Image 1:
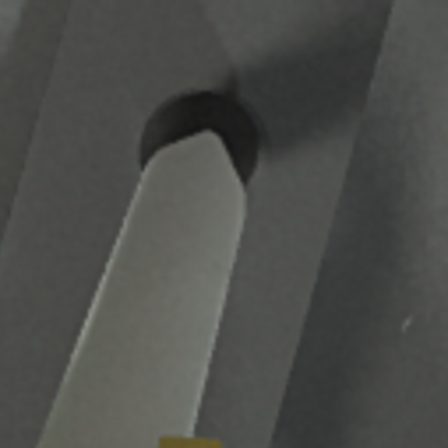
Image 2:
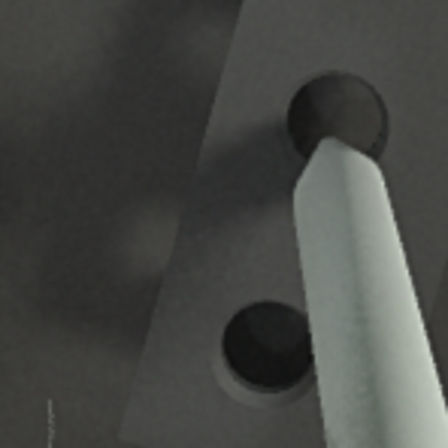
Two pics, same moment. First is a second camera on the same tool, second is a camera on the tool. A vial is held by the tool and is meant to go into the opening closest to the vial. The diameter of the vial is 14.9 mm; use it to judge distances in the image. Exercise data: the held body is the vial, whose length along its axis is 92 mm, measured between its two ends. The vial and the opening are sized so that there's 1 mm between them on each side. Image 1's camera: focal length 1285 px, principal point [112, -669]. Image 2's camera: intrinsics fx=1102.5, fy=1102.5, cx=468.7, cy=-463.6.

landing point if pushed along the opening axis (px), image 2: [330, 140]
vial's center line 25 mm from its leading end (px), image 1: [176, 249]
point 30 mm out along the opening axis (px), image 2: [307, 239]
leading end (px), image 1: [209, 144]
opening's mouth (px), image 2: [332, 126]
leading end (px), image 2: [328, 147]
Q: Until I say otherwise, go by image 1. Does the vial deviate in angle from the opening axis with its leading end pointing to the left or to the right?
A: right
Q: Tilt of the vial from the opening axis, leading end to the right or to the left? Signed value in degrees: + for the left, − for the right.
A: -14
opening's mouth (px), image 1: [205, 153]
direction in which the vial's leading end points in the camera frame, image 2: [-0.25, -0.06, 0.97]
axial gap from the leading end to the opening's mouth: 2.1 mm
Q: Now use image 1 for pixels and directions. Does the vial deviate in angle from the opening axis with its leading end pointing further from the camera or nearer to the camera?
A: further
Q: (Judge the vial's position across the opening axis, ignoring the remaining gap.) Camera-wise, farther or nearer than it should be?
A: Nearer
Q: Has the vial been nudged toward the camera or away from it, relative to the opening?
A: Toward it
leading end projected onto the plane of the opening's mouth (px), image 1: [208, 135]
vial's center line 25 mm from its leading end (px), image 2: [348, 244]
